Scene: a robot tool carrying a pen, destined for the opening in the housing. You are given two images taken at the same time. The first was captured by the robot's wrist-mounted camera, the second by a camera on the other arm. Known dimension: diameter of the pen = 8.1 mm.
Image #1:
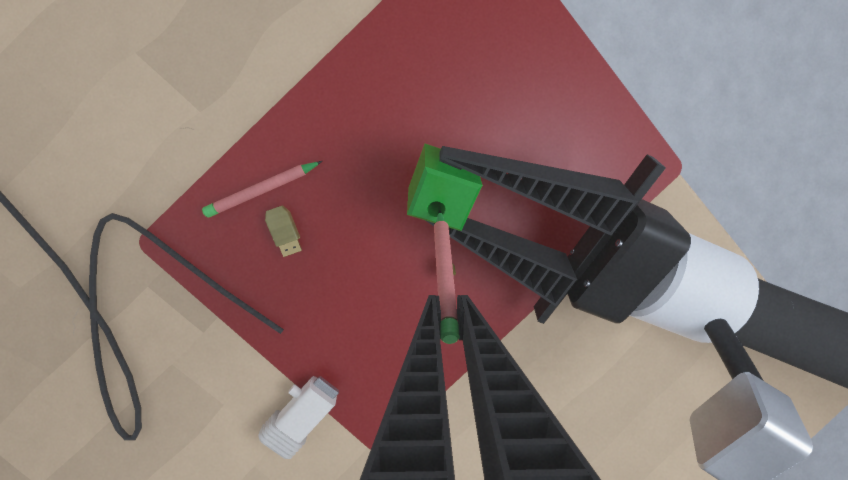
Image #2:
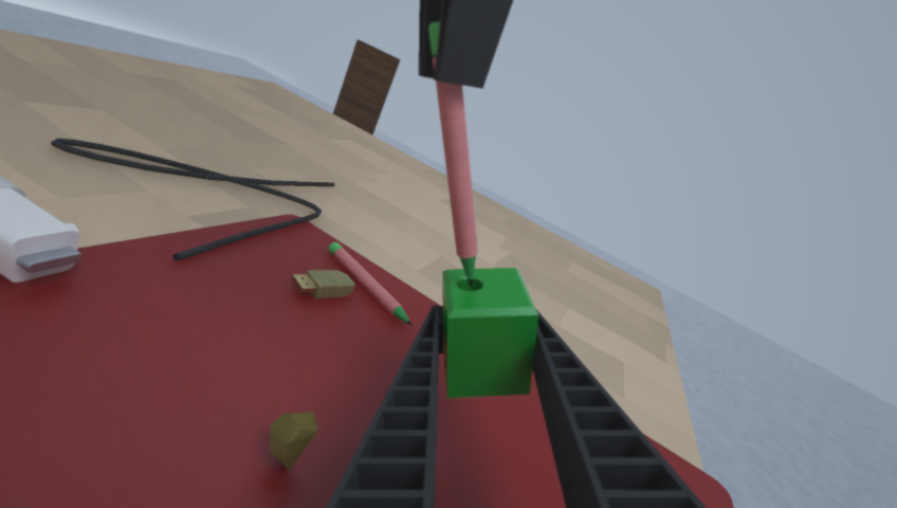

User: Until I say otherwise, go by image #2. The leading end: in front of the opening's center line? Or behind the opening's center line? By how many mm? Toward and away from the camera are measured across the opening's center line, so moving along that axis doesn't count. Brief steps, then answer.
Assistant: Image #2: leading end at (471, 286), opening at (469, 283)
Image #1: leading end at (439, 210), opening at (436, 209)
Let g be the gap along the axis, d the offset away from image #2's camera, and s the offset to the right in image #2
s ≈ 0.4 mm
In image #2 it looks -0.9 mm out along the axis: 0.87 g + 0.49 d = -0.9
In image #1 it looks 2.0 mm across the axis (right is positive): -0.86 d + 0.51 s = 2.0
Solving: g = 0.1 mm, d = -2.1 mm
Final answer: 2.1 mm in front
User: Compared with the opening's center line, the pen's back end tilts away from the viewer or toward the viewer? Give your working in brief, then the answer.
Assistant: If it were straight, the pen would be seen about 60° from end-on
It's seen about 56° from end-on
Its back end leans 60 - 56 = 4° toward the viewer, so its leading end points away from the viewer
Final answer: toward
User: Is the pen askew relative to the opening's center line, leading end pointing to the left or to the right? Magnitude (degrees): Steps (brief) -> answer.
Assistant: Leading end at (471, 286)
50 mm back along its center line: (457, 162)
If it were straight, that would be at (474, 158)
The difference has a component of 16.9 px to the left
At about 2.97 px/mm, that's 16.9 / 2.97 = 5.7 mm
Its back end leans asin(5.7 / 50) = 7° that way, so its leading end points to the right
Final answer: 7° right
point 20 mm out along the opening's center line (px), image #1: (437, 227)
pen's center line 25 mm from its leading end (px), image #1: (442, 238)
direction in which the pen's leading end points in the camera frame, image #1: [-0.02, -0.65, 0.76]
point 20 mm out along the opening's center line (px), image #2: (471, 237)
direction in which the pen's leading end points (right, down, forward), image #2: [0.11, 0.86, 0.49]
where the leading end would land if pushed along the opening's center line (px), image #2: (470, 286)
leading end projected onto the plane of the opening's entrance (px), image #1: (439, 210)
